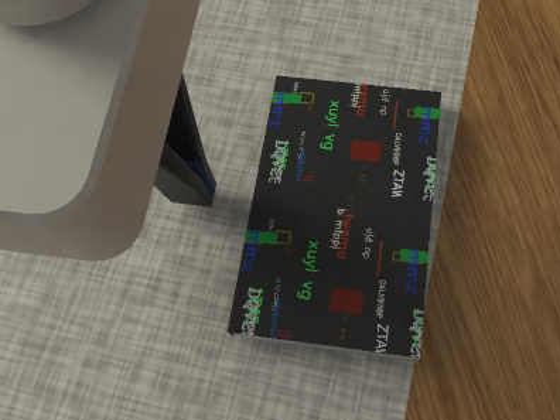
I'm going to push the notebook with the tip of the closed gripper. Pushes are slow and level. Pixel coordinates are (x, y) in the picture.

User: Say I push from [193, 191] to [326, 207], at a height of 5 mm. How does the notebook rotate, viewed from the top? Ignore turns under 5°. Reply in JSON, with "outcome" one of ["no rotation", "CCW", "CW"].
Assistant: {"outcome": "no rotation"}
